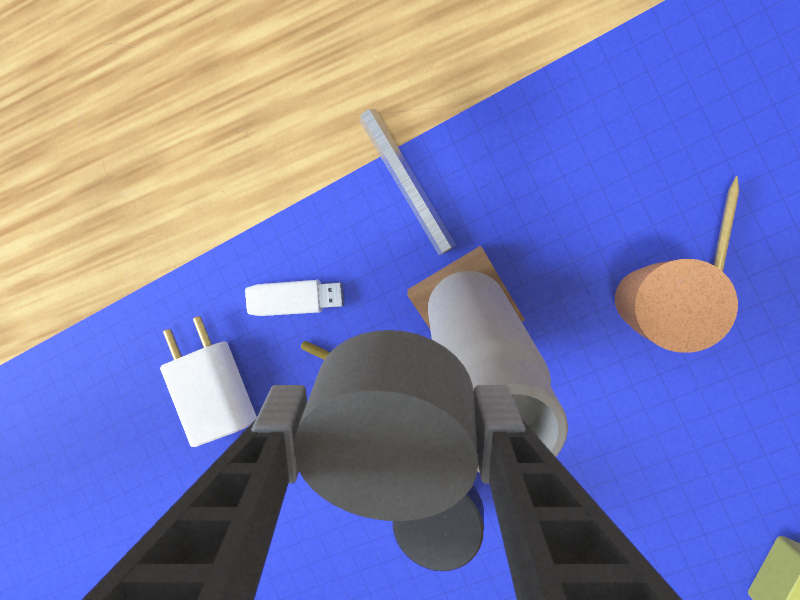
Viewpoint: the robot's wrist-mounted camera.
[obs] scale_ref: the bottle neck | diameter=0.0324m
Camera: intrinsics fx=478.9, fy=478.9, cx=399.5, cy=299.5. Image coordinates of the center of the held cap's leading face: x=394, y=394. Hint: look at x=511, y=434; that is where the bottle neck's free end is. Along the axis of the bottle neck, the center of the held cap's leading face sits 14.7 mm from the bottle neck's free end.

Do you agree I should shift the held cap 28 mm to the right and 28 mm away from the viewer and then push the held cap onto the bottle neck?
Not yet. Tilt the held cap's tail end 7° to the right and 8° toward the viewer, pivoting on its leading end. Then make that move, and guide it straight on.
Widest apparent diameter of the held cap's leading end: 157 px
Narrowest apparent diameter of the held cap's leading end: 119 px
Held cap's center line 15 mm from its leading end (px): x=387, y=442
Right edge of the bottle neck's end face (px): x=566, y=425
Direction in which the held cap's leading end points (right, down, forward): [0.09, -0.50, 0.86]
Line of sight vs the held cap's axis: 42°
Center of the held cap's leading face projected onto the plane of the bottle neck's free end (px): x=395, y=365
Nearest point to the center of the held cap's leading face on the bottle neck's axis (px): x=523, y=469
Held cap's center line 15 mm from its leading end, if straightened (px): x=393, y=433
